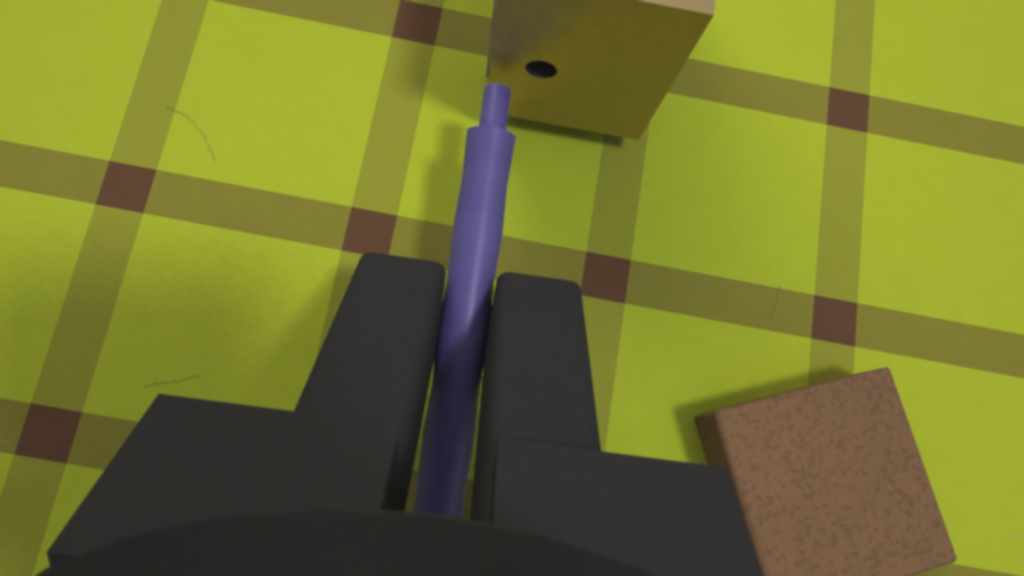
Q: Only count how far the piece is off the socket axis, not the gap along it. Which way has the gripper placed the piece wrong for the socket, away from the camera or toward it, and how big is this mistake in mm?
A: Away from the camera, 3.3 mm.
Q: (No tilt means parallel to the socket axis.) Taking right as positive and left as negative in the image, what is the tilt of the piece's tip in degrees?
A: -2°
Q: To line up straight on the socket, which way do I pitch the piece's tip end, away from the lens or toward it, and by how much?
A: Away from the lens, 6°
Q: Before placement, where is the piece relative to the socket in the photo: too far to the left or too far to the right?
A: It's too far to the left.
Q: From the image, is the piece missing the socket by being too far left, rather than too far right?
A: Yes
